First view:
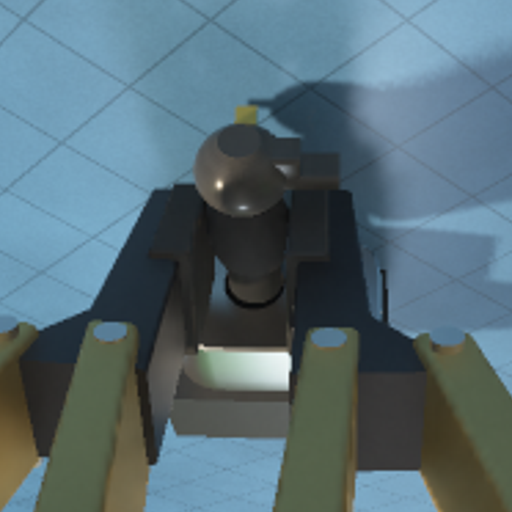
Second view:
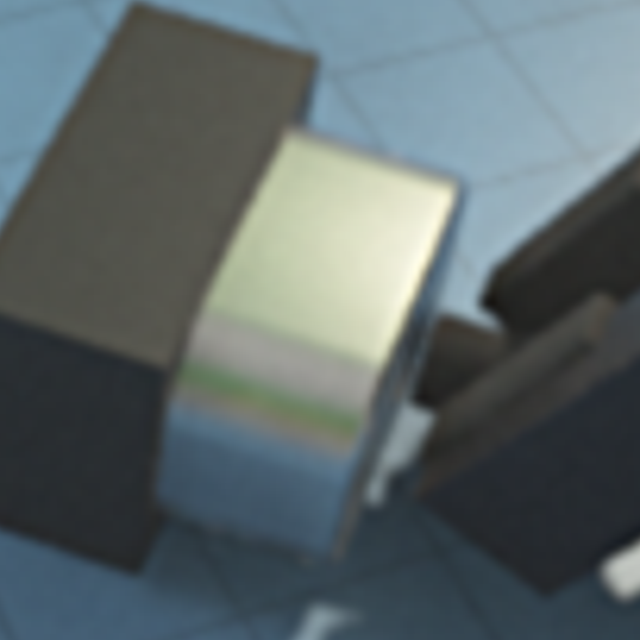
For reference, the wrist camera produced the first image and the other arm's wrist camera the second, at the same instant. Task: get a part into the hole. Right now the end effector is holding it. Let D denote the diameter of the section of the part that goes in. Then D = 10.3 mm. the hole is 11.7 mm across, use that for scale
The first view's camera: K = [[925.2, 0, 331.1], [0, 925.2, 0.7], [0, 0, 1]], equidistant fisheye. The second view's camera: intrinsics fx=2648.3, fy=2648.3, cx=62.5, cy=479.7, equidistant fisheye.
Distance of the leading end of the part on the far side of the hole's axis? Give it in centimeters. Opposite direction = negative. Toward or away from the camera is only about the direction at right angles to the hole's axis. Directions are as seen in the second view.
-0.05

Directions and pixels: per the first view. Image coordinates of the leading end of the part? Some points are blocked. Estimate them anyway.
(255, 281)

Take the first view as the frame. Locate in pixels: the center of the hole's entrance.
(254, 283)

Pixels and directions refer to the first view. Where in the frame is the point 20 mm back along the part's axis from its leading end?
(248, 221)

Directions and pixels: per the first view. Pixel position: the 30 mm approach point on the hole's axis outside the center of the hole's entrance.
(242, 189)

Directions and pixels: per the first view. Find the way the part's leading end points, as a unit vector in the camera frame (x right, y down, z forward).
[0.00, 0.75, 0.66]

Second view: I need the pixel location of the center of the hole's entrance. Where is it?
(412, 352)

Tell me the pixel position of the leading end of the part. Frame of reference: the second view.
(424, 357)

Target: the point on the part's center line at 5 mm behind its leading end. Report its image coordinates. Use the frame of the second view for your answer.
(472, 373)

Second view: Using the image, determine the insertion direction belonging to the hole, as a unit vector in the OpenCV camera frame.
[-0.93, -0.32, 0.19]

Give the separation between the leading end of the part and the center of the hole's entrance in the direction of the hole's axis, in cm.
0.13

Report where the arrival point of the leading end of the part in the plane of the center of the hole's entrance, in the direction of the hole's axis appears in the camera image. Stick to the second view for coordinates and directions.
(411, 353)

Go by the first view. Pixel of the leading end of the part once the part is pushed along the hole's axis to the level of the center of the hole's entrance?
(256, 284)
